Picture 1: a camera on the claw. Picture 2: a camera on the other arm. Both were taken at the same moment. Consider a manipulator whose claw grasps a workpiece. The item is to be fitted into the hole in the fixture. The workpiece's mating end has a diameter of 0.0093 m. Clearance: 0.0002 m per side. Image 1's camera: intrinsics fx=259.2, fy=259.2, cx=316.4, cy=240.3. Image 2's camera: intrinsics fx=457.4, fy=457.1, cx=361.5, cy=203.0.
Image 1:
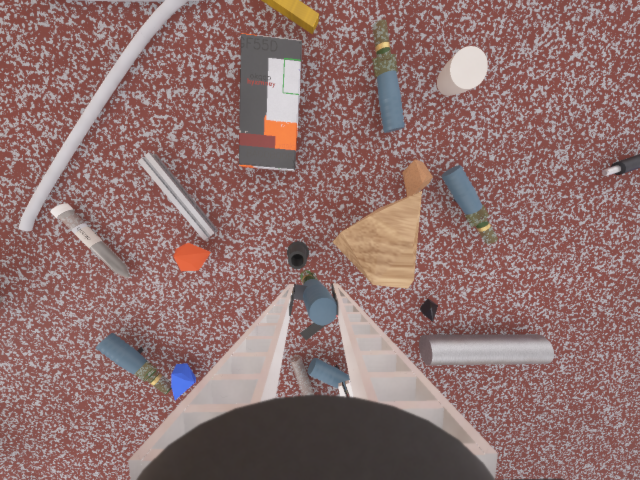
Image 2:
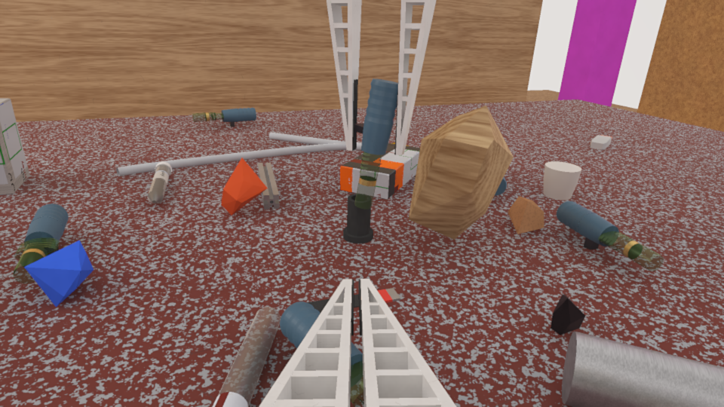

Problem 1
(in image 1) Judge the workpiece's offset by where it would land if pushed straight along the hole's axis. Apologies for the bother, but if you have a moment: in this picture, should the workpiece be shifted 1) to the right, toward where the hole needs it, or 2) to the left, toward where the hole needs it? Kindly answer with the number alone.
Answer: 2
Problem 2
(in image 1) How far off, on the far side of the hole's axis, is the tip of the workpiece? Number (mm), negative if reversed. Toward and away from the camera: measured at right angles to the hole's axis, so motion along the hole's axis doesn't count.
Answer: +11.8
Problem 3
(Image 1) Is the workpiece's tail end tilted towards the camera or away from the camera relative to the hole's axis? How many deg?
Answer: towards, 5.2 degrees
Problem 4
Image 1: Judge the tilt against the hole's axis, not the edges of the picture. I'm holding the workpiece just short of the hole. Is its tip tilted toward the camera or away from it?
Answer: Away from the camera.
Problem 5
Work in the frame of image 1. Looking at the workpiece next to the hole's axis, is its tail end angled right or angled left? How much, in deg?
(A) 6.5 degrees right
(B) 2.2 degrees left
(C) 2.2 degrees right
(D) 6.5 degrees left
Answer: A
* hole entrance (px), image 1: [297, 260]
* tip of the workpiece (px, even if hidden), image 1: [306, 276]
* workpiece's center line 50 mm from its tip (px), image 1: [317, 299]
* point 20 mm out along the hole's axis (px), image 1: [296, 269]
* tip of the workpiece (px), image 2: [362, 206]
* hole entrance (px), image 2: [359, 198]
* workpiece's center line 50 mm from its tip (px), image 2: [380, 114]
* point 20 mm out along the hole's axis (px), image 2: [360, 164]
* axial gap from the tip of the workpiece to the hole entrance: 0.8 mm
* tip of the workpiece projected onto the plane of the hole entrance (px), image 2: [362, 207]
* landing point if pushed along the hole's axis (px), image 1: [306, 275]
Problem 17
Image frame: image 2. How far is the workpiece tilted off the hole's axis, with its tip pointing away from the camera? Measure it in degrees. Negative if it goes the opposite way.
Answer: -2.6
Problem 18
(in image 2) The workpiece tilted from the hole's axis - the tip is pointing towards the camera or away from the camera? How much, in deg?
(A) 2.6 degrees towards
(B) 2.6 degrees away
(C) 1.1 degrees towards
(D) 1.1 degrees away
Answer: A
